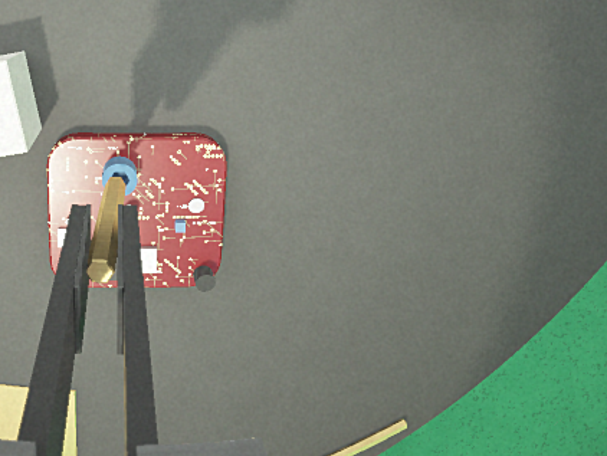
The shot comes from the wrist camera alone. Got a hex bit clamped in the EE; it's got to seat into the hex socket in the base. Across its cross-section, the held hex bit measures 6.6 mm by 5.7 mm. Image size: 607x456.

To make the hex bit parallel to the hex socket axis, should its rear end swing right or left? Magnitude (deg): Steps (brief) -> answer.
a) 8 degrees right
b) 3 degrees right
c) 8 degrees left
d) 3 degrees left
Tip at x=115, y=185
50 mm back along its center line: x=102, y=256
If it were straight, that would be at x=114, y=257
The difference has a component of 11.8 px left
At about 4.47 px/mm, that's 11.8 / 4.47 = 2.6 mm
Its rear end leans asin(2.6 / 50) = 3° that way, so its tip points right
Final answer: b
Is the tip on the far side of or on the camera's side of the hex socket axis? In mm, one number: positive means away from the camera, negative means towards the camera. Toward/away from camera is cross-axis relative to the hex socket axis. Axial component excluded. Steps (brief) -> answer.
Tip at x=115, y=185, hex socket at x=119, y=180
Gap along the axis ≈ 14.2 mm
Pushed straight in, it lands at x=115, y=171
Its miss has a component of 9.1 px towards the camera
Scale that way ≈ 2.77 px/mm
Offset = 9.1 / 2.77 = 3.3 mm
Final answer: -3.3
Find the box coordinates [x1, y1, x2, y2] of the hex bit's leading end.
[105, 176, 125, 193]
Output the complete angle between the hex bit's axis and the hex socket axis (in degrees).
3 degrees
